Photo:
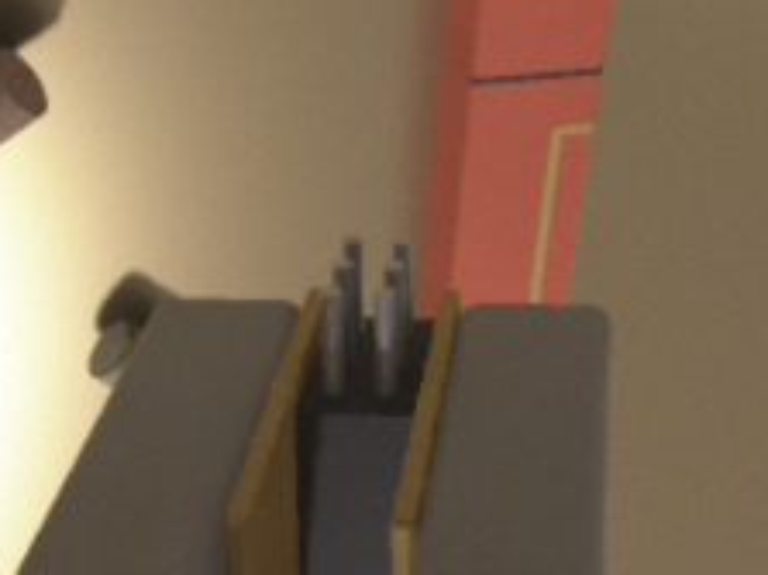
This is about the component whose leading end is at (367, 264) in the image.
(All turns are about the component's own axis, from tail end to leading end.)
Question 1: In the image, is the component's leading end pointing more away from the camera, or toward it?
Toward
